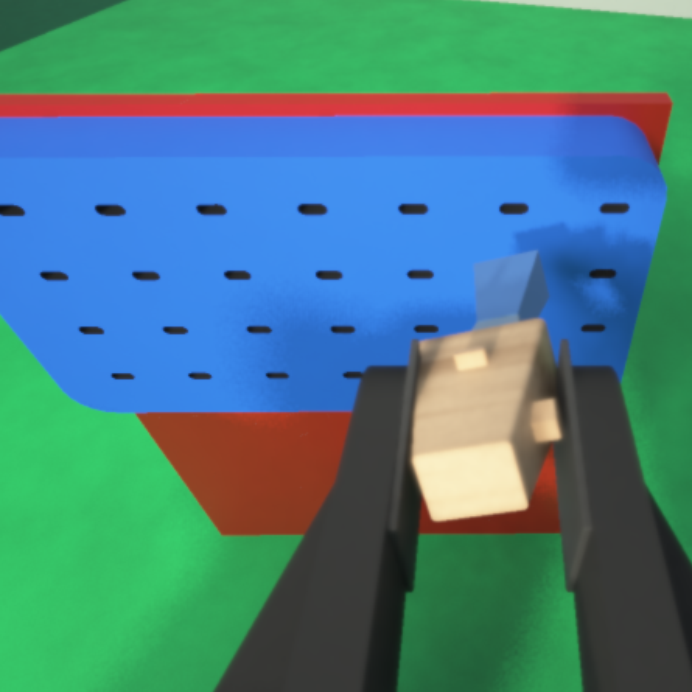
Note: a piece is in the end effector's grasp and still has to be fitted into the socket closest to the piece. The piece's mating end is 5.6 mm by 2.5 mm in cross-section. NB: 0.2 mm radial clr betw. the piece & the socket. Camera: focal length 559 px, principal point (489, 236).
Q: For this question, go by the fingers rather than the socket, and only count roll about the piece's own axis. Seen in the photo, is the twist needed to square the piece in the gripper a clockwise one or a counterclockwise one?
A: It's a clockwise twist.

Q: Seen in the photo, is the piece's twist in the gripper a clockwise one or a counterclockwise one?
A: It's a counterclockwise twist.

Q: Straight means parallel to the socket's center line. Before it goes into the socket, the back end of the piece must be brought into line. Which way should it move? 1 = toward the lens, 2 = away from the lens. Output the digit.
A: 2

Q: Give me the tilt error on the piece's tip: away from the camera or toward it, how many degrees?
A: Away from the camera, 24°

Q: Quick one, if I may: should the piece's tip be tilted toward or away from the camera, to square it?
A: Toward

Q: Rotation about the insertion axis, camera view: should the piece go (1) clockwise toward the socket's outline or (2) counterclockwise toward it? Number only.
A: 1

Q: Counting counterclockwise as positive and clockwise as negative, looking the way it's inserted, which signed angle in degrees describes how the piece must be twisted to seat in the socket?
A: -16°

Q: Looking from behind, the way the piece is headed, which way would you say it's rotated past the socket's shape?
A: Counterclockwise.

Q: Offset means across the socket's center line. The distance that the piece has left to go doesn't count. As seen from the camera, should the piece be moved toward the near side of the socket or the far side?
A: near

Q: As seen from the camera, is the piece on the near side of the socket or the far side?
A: far

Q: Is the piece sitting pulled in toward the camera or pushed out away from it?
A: Pushed out away from the camera, 1.6 mm.

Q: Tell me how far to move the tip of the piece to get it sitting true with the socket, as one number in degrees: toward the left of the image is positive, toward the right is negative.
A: 5°

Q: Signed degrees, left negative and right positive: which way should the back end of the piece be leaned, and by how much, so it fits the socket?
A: +5°
